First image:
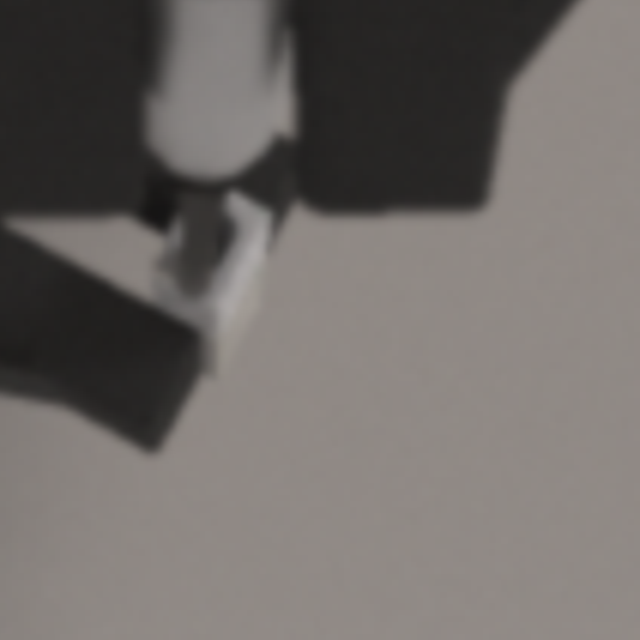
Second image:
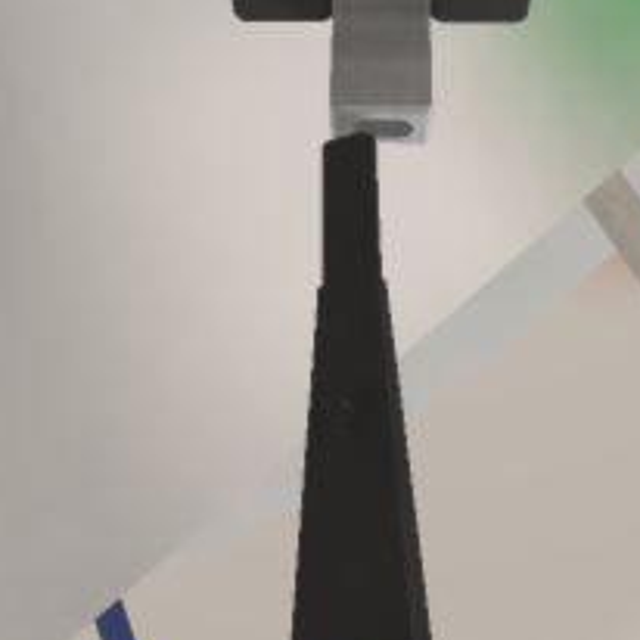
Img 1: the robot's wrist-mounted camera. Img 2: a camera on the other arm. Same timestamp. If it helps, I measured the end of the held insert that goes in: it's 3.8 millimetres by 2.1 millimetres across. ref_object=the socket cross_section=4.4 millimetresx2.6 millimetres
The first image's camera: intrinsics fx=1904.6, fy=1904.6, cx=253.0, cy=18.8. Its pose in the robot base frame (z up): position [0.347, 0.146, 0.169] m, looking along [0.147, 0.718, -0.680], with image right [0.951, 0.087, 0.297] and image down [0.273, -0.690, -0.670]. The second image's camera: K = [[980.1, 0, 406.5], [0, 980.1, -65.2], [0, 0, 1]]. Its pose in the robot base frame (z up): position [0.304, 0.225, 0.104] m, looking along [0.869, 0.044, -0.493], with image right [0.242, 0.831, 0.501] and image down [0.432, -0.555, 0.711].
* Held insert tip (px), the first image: [195, 269]
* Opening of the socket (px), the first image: [210, 242]
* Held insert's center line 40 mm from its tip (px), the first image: [213, 30]
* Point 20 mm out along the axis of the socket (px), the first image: [211, 157]
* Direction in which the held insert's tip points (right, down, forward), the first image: [-0.05, 0.37, 0.93]
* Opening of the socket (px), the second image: [380, 128]
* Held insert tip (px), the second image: [348, 142]
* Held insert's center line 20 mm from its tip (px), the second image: [356, 483]
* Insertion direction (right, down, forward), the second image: [-0.01, -0.78, 0.63]
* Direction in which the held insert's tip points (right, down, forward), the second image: [-0.06, -0.78, 0.62]
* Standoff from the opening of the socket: 1 mm
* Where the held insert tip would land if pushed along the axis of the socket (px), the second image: [349, 129]
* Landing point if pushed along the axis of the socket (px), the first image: [195, 273]

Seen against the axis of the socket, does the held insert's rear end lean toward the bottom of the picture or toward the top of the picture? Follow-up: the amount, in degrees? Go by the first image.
Up, 2°

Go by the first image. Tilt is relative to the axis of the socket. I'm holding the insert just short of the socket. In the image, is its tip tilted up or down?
Down

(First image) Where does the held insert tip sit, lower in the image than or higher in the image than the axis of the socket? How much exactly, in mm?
Lower, 2 mm

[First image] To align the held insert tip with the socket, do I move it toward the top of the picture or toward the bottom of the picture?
Up

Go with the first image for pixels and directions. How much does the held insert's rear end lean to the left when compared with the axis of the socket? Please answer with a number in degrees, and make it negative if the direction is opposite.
-1

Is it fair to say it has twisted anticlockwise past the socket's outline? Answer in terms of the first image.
Yes

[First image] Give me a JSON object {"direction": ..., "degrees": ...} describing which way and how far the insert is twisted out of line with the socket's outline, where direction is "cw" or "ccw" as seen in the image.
{"direction": "ccw", "degrees": 27}
